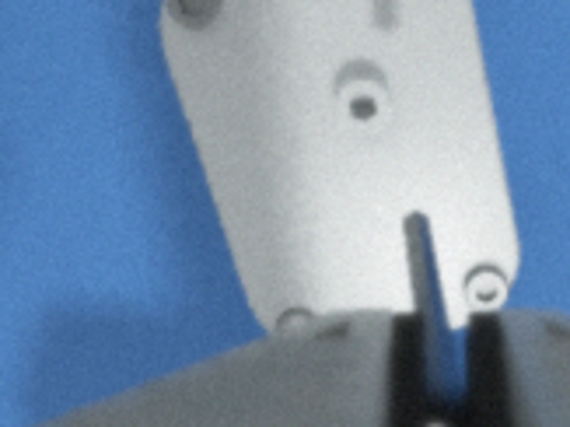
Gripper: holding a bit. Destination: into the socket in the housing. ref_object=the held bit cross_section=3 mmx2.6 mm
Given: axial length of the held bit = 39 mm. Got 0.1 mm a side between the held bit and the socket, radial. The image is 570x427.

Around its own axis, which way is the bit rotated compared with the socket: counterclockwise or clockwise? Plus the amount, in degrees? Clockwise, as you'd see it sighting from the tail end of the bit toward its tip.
Hard to tell from this view: somewhere between 20° clockwise and 12° counterclockwise. A closer look or another angle would help.

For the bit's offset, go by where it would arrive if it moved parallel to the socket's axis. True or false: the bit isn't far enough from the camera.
False

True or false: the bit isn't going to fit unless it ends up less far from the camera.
True

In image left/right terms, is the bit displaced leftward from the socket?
No

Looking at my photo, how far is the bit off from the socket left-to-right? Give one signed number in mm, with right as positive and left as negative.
+5 mm
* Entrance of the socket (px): (363,107)
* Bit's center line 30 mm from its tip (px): (439,371)
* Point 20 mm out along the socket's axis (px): (362,159)
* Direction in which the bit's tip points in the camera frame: [-0.06, -0.45, 0.89]
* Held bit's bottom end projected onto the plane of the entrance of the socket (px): (406,147)
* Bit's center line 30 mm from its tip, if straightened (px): (433,372)
